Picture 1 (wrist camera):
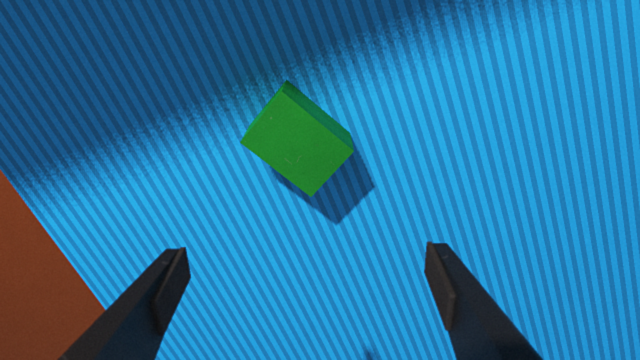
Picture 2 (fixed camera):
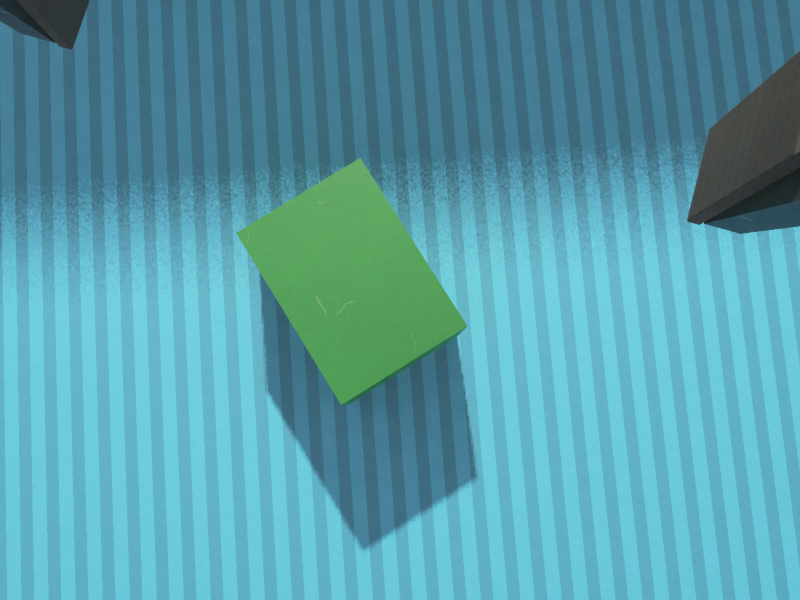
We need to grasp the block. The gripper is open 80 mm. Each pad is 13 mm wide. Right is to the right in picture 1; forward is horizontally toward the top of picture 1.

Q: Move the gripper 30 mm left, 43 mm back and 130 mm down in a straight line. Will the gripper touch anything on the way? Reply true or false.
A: false
